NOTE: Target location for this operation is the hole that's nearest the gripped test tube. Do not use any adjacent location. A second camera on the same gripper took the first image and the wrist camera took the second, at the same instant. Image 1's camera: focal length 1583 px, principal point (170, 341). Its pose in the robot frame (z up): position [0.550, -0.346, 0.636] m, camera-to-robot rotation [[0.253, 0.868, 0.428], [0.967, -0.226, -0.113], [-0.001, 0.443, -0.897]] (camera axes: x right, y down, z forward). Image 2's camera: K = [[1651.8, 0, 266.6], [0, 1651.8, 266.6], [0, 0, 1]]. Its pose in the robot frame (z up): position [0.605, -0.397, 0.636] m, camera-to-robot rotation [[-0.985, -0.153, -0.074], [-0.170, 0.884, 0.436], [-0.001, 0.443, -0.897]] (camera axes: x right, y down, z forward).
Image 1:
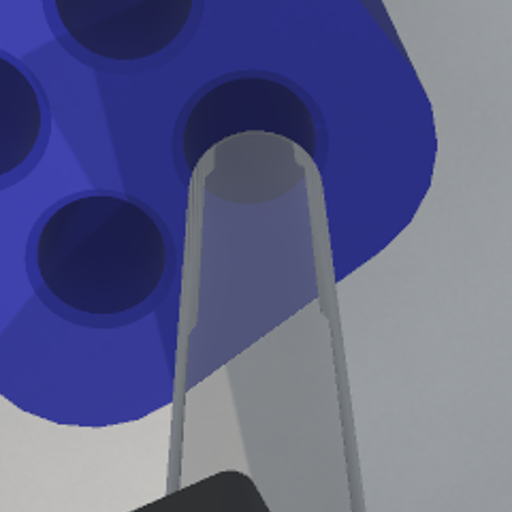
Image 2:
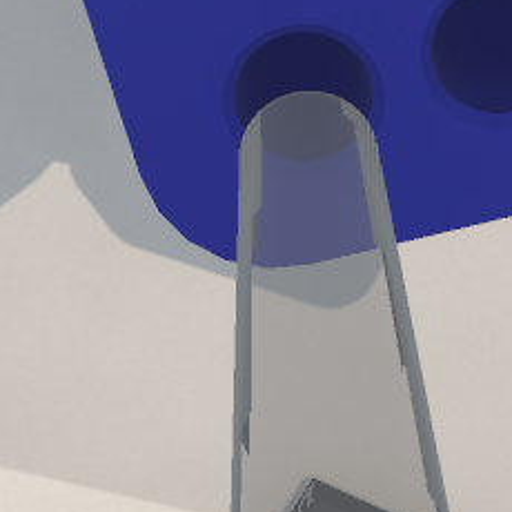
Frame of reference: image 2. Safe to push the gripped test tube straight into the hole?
No. Tilt the gripped test tube's back end 2° farther from the camera, pivoting on its tip. Then guide it straight in.
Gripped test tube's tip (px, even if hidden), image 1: (255, 190)
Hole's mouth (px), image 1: (250, 145)
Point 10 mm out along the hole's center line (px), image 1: (255, 188)
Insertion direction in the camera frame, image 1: [0.00, -0.44, 0.90]
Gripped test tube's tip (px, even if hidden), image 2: (308, 152)
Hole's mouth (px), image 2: (303, 101)
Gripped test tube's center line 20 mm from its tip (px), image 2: (317, 259)
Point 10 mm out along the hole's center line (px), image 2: (306, 148)
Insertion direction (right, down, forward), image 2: [0.00, -0.44, 0.90]
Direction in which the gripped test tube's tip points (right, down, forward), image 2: [-0.01, -0.41, 0.91]
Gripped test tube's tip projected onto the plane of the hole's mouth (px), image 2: (305, 101)
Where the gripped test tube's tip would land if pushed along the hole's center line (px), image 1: (249, 144)
